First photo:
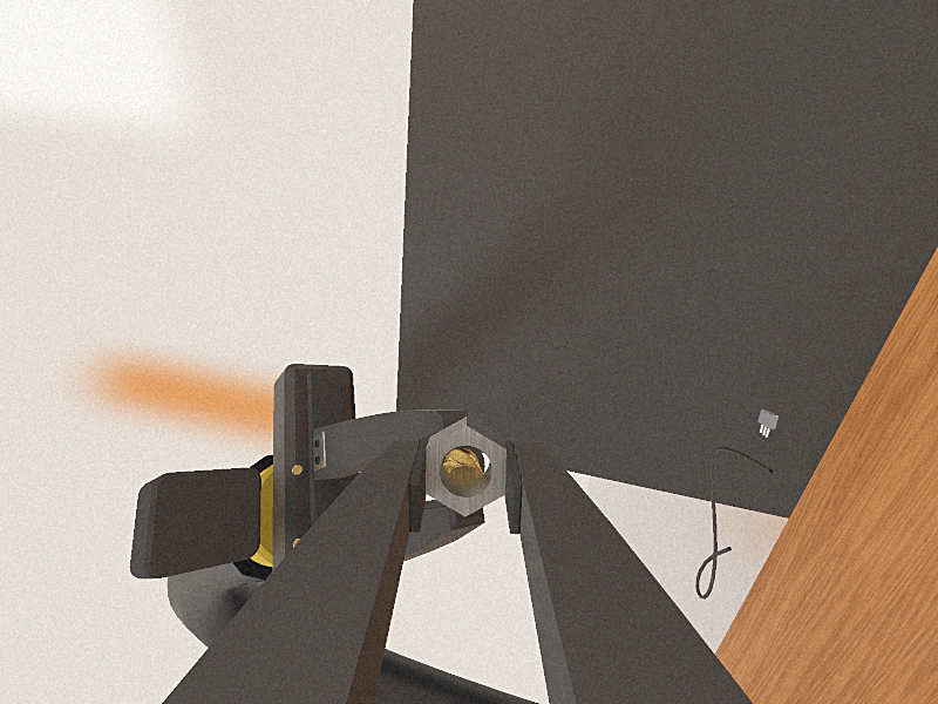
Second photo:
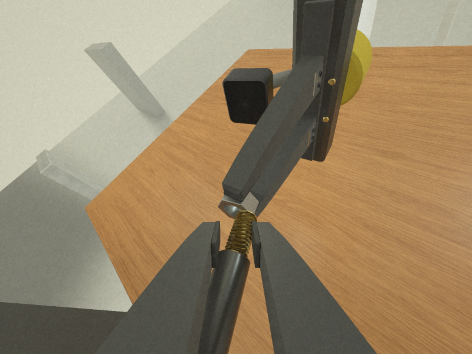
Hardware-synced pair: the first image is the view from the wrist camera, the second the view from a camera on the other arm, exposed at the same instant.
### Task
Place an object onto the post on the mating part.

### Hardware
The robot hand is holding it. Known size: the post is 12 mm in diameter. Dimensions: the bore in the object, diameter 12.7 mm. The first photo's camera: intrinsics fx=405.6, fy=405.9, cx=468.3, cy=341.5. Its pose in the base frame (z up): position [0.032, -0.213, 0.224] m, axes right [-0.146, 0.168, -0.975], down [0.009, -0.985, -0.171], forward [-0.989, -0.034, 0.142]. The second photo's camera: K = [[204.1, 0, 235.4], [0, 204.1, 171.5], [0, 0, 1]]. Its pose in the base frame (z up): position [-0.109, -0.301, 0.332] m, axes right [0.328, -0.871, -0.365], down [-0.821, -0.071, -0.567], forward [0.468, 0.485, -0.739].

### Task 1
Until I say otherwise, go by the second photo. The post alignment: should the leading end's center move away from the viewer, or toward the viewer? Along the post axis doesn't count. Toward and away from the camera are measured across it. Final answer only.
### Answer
Toward
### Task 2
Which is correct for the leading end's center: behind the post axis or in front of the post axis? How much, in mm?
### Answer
Behind, 2.7 mm
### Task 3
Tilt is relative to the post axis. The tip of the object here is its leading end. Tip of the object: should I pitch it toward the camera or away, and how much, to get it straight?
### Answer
Toward, 5°
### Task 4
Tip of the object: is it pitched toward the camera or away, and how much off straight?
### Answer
Away, 5°
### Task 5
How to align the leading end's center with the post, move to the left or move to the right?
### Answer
Right
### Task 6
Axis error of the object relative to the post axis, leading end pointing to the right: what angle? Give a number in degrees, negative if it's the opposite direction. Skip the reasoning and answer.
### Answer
-5
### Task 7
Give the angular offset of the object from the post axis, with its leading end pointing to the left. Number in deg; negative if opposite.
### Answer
5
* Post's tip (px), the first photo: (464, 486)
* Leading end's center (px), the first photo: (466, 457)
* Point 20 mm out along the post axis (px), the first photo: (468, 512)
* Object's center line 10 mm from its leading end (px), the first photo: (465, 471)
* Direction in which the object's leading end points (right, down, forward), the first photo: [0.00, -0.04, 1.00]
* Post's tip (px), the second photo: (247, 215)
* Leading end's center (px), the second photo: (234, 211)
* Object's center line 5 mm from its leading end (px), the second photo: (237, 204)
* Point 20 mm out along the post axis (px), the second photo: (255, 188)
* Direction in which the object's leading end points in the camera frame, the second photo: [-0.39, 0.73, -0.57]
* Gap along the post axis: 1.4 mm
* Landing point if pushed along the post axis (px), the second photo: (233, 213)
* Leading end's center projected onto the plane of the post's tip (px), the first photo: (465, 456)
